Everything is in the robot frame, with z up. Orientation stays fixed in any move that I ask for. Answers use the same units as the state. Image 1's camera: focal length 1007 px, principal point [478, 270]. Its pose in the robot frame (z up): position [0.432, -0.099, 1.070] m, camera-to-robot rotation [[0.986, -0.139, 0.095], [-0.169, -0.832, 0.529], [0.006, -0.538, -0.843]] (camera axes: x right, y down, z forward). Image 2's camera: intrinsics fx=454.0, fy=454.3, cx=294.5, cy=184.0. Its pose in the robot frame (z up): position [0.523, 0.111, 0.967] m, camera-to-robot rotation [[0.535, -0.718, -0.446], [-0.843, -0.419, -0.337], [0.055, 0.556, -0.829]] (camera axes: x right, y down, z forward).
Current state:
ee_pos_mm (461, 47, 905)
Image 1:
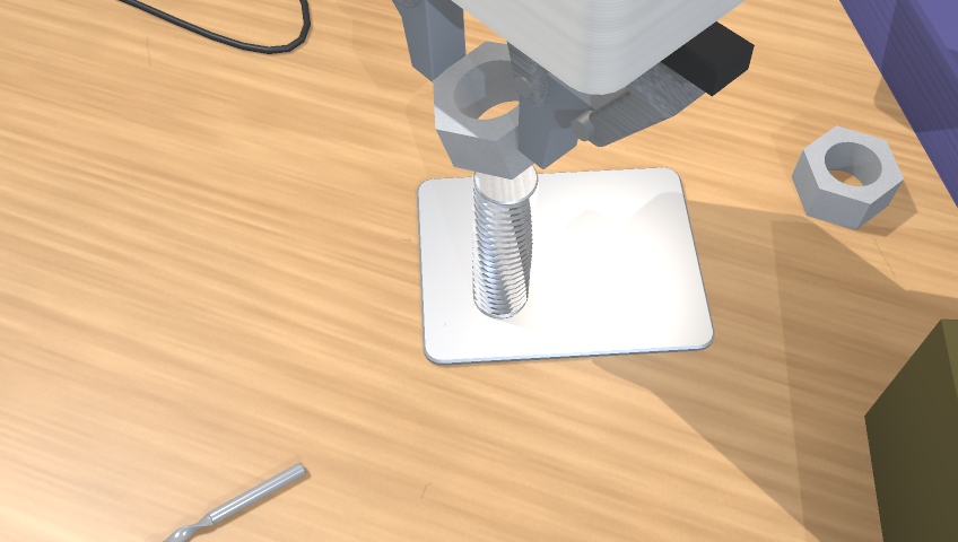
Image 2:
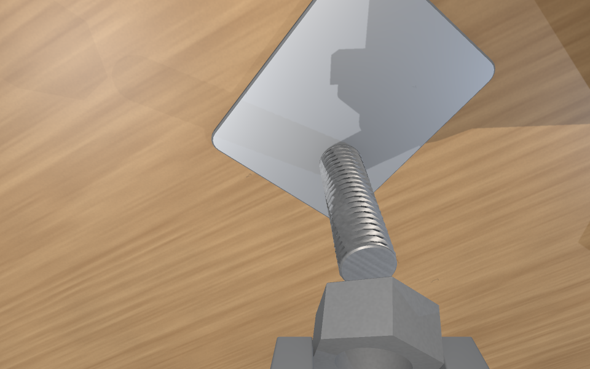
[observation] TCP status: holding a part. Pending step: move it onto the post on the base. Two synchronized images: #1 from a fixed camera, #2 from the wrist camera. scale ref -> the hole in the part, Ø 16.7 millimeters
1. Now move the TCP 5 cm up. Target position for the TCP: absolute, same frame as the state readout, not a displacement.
(461, 47, 955)
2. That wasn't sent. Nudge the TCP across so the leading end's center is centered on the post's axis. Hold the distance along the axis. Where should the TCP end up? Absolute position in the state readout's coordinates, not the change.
(461, 45, 905)
